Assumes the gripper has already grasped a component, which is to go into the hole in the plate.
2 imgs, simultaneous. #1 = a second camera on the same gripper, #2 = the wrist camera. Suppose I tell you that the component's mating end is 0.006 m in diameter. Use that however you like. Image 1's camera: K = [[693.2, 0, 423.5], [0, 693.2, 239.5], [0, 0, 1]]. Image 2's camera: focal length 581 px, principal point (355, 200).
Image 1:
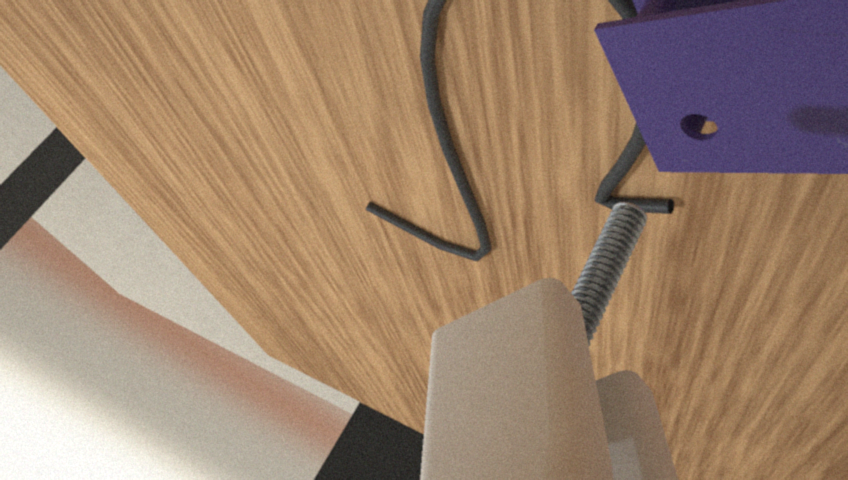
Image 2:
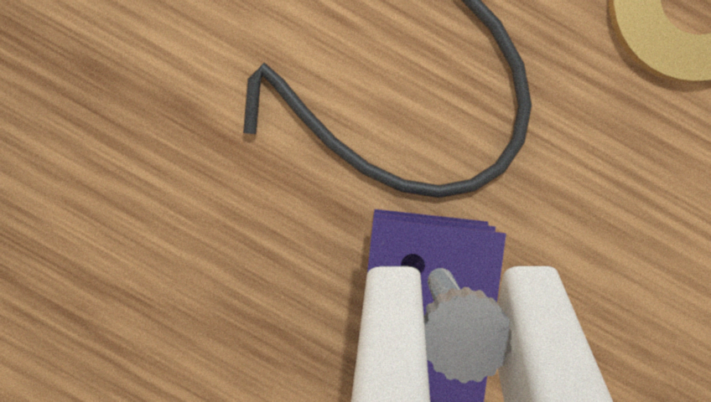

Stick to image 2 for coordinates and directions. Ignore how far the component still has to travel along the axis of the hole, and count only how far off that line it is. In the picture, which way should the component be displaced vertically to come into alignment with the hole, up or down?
Down
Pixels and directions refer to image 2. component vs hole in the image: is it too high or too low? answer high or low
high
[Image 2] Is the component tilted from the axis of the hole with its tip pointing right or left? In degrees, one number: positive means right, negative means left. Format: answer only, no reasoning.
0
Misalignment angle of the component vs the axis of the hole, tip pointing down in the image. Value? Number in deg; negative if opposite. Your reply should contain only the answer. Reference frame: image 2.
0
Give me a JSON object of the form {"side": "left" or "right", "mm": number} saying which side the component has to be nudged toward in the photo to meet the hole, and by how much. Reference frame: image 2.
{"side": "left", "mm": 4.9}
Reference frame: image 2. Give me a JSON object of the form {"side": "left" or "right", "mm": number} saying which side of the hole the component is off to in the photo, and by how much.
{"side": "right", "mm": 4.9}
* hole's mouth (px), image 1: (698, 127)
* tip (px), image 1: (630, 212)
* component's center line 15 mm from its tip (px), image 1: (595, 286)
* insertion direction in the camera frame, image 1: [0.48, -0.78, 0.40]
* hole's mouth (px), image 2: (412, 265)
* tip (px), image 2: (440, 280)
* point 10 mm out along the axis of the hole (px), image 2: (414, 273)
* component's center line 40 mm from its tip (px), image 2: (466, 336)
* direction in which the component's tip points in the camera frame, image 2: [0.04, -0.09, 1.00]
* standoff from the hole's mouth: 0.0243 m
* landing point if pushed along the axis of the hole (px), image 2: (431, 260)
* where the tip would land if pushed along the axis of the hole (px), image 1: (680, 108)
